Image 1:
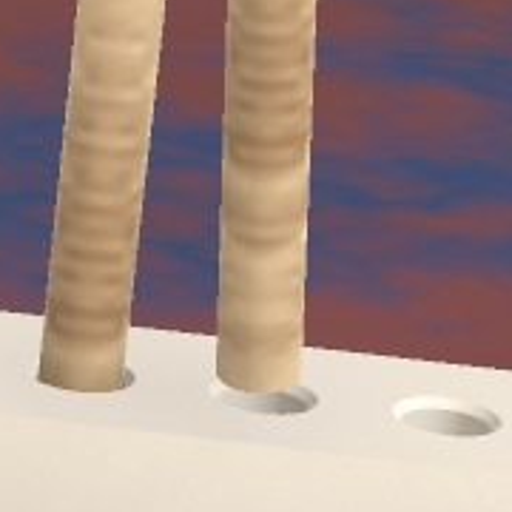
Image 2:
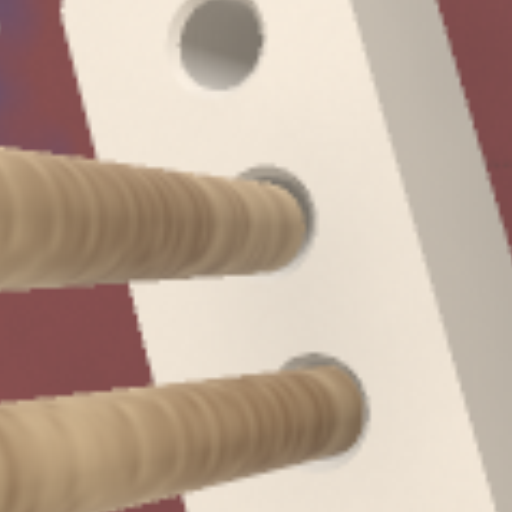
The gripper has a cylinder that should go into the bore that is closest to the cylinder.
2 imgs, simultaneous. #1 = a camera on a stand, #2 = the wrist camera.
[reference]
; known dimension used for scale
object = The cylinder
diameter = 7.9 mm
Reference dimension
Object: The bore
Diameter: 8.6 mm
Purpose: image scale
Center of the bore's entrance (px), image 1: (263, 394)
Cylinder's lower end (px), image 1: (258, 372)
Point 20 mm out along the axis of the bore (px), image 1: (288, 191)
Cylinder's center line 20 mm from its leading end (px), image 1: (265, 180)
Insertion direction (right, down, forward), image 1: [-0.09, 0.94, 0.32]
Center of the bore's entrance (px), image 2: (264, 223)
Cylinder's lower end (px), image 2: (260, 228)
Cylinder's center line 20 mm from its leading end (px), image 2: (175, 225)
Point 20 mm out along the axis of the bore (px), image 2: (138, 212)
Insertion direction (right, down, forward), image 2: [0.41, 0.02, 0.91]
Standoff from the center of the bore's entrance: 2.4 mm
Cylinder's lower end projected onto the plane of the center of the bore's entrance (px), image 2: (273, 229)
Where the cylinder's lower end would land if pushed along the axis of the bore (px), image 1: (255, 396)
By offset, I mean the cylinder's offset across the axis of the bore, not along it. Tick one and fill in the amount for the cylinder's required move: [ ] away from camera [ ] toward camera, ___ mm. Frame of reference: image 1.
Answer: Away from camera, 0.8 mm
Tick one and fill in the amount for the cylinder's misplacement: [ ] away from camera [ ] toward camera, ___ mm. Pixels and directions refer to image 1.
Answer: Toward camera, 0.8 mm
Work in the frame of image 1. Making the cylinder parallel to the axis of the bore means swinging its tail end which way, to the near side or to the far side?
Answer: Far side
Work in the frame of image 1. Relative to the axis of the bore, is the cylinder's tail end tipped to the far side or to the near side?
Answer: Near side
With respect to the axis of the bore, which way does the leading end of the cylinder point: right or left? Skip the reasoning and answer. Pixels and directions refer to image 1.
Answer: Right
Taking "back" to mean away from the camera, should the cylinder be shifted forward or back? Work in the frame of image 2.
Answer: back
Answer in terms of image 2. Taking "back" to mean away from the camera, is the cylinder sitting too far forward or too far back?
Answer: too far forward
